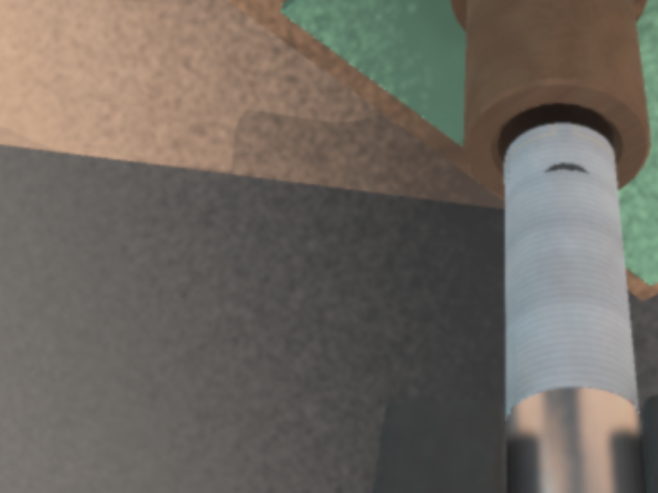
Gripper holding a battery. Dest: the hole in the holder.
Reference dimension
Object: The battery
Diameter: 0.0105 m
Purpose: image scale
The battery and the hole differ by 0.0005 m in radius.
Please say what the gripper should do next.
It's lined up and straight, so guide it straight in.
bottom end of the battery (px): [559, 159]
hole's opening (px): [556, 150]
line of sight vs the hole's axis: 47°
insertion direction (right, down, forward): [0.00, -0.74, 0.67]
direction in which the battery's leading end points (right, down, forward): [0.00, -0.74, 0.67]
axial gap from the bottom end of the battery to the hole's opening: 1.4 mm
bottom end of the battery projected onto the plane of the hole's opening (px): [558, 148]
